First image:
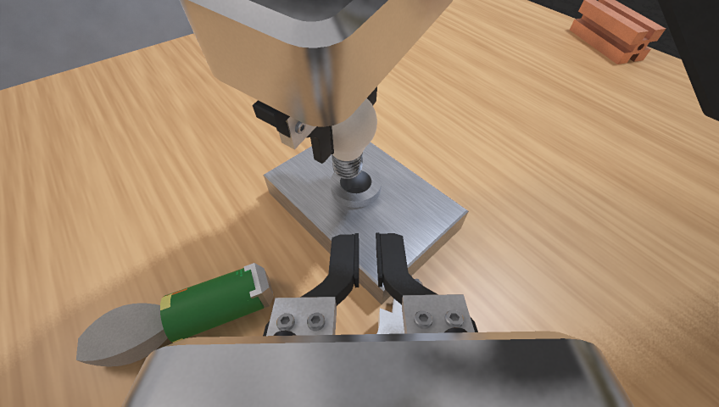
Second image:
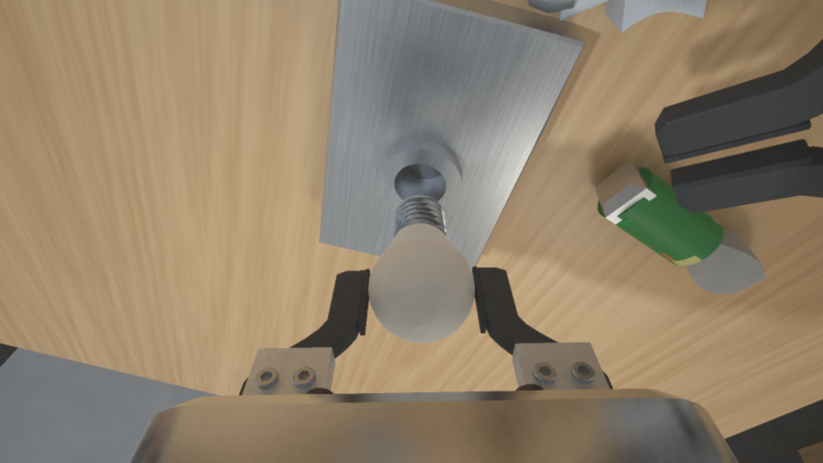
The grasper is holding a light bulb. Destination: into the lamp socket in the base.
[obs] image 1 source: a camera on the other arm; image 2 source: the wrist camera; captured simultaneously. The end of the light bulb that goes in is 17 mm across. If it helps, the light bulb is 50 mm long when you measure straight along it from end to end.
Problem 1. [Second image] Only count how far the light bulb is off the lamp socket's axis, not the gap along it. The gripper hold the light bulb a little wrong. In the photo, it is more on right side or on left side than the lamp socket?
Right side
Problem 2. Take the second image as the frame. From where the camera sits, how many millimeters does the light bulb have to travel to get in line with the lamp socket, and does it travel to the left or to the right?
1.3 mm, to the left
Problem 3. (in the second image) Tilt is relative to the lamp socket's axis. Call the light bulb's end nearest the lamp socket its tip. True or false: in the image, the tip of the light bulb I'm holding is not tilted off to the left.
False
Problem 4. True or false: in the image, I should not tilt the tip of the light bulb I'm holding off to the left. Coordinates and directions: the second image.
True
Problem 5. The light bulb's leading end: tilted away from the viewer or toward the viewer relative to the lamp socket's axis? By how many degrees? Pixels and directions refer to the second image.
Away, 6 degrees
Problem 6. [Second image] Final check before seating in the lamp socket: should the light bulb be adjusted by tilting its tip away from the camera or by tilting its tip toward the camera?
It should be adjusted by tilting its tip 6° toward the camera.
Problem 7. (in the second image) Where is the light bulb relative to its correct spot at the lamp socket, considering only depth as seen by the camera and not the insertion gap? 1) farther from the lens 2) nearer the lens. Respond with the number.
1
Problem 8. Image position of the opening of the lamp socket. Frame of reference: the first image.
[355, 181]
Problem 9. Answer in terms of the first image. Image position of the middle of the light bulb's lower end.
[347, 167]
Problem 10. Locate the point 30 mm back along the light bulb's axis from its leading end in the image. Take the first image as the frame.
[346, 130]
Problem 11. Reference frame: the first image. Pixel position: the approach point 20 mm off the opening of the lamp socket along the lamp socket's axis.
[355, 156]
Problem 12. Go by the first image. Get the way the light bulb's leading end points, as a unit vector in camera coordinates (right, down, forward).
[-0.01, 0.50, 0.87]
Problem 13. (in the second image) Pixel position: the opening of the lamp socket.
[420, 185]
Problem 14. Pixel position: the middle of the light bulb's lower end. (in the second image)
[419, 213]
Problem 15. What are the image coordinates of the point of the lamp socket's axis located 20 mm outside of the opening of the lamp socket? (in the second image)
[414, 223]
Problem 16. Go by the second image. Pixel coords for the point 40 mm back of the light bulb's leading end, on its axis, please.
[421, 300]
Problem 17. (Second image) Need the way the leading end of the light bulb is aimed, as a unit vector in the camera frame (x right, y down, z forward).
[0.00, -0.61, 0.79]
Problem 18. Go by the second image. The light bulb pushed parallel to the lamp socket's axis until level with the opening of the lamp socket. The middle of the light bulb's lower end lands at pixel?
[421, 197]
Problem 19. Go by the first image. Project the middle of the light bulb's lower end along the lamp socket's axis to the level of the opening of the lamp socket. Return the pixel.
[347, 178]
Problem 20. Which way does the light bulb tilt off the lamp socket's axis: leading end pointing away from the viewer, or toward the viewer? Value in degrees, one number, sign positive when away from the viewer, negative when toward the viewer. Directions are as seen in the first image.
8
